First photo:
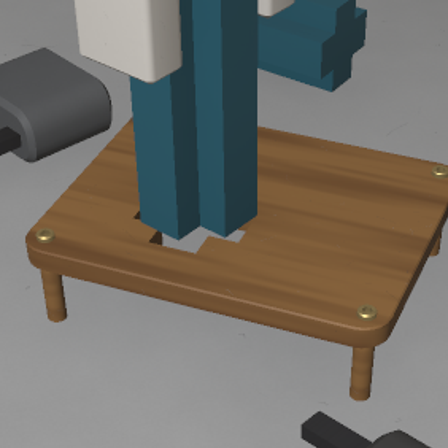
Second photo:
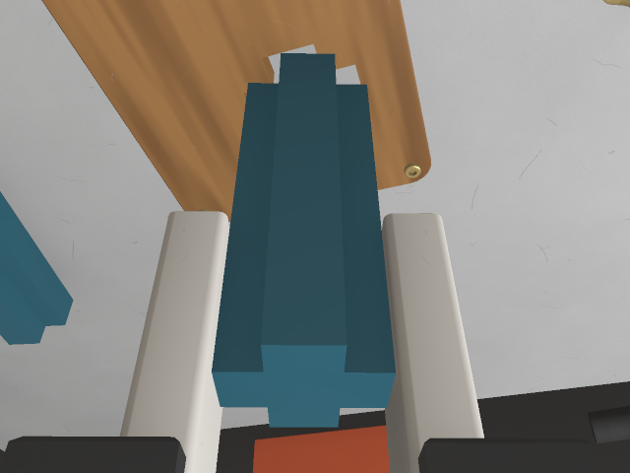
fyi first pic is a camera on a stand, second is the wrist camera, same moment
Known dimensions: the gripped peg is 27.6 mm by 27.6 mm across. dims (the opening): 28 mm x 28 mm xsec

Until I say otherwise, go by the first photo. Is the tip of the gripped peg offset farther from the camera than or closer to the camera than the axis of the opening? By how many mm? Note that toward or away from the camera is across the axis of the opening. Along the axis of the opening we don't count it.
1.3 mm closer

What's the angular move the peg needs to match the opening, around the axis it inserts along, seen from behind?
18 degrees counterclockwise
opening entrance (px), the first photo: [195, 216]
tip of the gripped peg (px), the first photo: [197, 206]
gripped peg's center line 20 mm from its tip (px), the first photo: [194, 132]
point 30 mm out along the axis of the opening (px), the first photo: [190, 105]
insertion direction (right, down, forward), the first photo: [0.00, 0.69, 0.72]
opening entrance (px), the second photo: [305, 100]
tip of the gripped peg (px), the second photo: [307, 105]
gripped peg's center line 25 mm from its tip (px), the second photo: [306, 176]
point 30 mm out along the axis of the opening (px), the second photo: [304, 185]
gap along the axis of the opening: 3.9 mm
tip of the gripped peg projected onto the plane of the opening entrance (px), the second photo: [307, 95]
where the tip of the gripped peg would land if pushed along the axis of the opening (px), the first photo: [198, 219]
